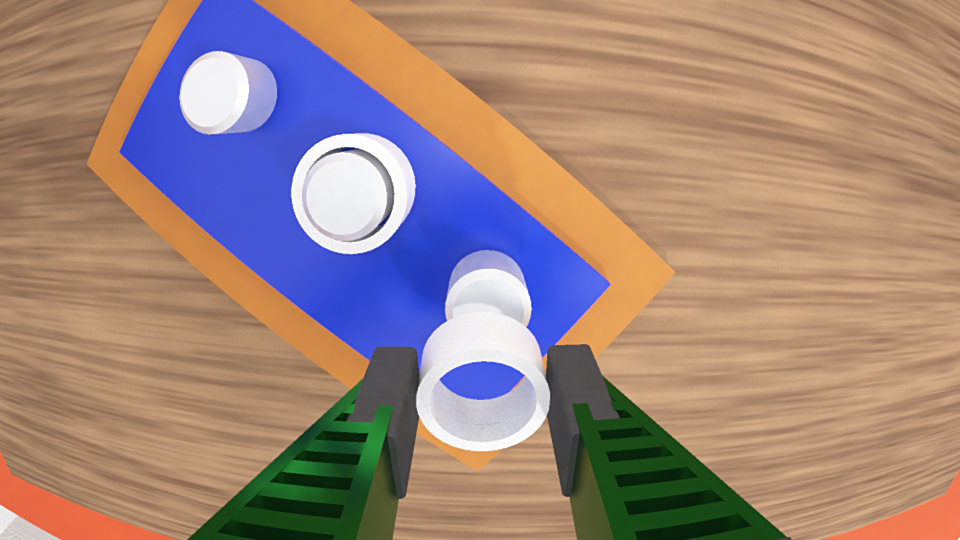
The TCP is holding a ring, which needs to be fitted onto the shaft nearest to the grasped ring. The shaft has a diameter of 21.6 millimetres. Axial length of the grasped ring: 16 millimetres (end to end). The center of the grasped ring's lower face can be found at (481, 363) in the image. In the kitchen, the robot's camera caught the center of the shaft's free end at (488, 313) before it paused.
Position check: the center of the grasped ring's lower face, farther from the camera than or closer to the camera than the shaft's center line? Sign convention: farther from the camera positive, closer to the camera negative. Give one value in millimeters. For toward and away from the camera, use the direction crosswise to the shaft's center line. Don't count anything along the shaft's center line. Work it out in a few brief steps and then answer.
Leading end at (481, 363), shaft at (488, 313)
Gap along the axis ≈ 2.1 mm
Pushed straight on, it lands at (481, 359)
Its miss has a component of 46.1 px farther from the camera
Scale that way ≈ 3.6 px/mm
Offset = 46.1 / 3.6 = 12.8 mm
Answer: 12.8

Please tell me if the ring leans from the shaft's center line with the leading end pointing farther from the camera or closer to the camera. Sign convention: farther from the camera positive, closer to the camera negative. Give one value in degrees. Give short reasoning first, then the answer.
If it were straight, the ring would be seen about 28° from end-on
It's seen about 35° from end-on
Its back end leans 35 - 28 = 7° farther from the camera, so its leading end points closer to the camera
Answer: -7

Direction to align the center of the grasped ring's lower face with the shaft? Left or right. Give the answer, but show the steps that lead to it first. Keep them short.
Leading end at (481, 363), shaft at (488, 313)
Gap along the axis ≈ 2.1 mm
Pushed straight on, it lands at (481, 359)
Its miss has a component of 8.3 px left
Scale that way ≈ 3.98 px/mm
Offset = 8.3 / 3.98 = 2.1 mm
Answer: right
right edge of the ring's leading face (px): (540, 360)
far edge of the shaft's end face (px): (489, 345)
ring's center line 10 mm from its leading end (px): (482, 387)
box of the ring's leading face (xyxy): [422, 311, 540, 408]
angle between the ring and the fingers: 4°
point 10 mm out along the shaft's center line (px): (489, 329)
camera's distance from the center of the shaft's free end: 11.7 cm
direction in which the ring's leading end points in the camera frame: [-0.02, -0.41, 0.91]
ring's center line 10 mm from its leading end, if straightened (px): (481, 383)
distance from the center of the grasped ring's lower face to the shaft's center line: 13.0 mm
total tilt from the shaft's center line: 7°
